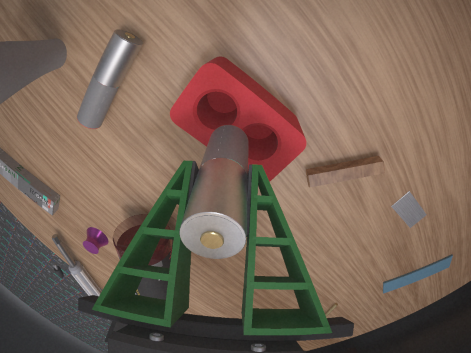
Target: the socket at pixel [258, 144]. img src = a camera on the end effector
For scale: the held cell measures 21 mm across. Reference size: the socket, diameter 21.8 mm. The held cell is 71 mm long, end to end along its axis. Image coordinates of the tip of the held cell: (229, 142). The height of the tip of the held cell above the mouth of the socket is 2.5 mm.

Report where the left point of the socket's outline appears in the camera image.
(238, 142)
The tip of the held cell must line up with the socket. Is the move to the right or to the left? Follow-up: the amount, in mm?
Right, 16.0 mm
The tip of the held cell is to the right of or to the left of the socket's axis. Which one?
Left
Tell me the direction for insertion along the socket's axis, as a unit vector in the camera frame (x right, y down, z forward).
[0.09, -0.54, 0.84]
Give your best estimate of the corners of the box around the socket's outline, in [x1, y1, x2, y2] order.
[238, 126, 278, 161]
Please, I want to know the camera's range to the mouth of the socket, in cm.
13.8 cm
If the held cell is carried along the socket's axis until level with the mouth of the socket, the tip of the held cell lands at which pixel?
(229, 140)
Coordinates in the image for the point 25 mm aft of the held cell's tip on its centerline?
(224, 165)
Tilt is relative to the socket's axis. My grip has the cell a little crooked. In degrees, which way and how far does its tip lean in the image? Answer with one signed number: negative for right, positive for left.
2°
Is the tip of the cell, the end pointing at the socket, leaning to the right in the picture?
No
